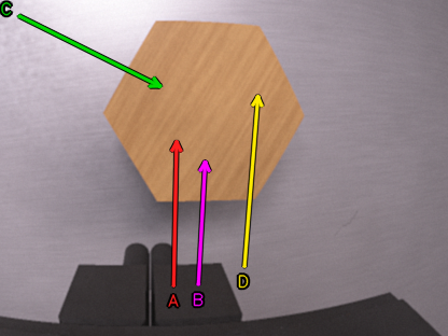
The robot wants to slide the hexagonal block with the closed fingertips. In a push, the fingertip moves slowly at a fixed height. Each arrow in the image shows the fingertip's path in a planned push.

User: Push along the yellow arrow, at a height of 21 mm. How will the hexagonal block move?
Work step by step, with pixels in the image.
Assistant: The push goes from [244, 266] to [257, 96].
In the image, it goes mostly up.
The center of mass is at [201, 110]. Projected to the push's height, it's at [205, 111].
The push's line passes right of the center of mass.
Pushing up, right of the center of mass, turns it counterclockwise.
Answer: It slides, and turns counterclockwise by about 30° (seen from above).
